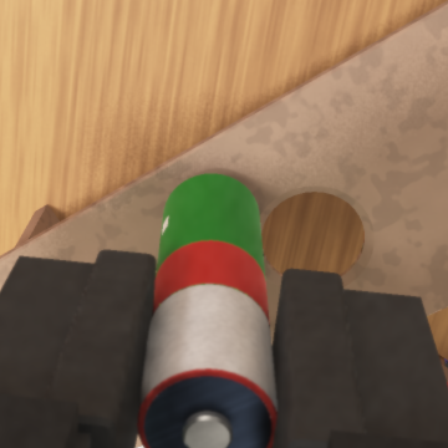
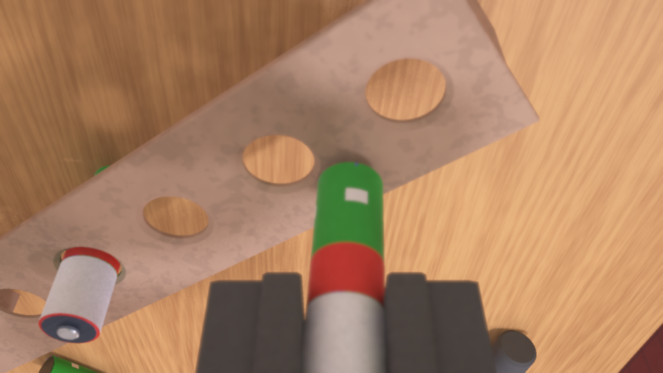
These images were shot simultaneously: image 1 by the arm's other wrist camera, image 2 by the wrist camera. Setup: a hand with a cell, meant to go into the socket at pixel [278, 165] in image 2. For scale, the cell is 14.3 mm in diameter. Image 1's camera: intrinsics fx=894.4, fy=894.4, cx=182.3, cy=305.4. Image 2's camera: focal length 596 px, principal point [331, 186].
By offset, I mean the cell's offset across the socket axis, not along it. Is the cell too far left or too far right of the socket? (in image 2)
right
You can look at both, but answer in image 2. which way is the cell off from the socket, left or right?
right
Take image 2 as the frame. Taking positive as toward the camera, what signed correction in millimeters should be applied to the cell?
+2.9 mm
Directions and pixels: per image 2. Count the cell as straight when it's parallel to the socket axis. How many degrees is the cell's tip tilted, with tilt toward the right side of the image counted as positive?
2.9°
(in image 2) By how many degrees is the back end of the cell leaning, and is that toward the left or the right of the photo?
2.9°, toward the left.
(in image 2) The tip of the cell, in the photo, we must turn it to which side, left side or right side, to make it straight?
left
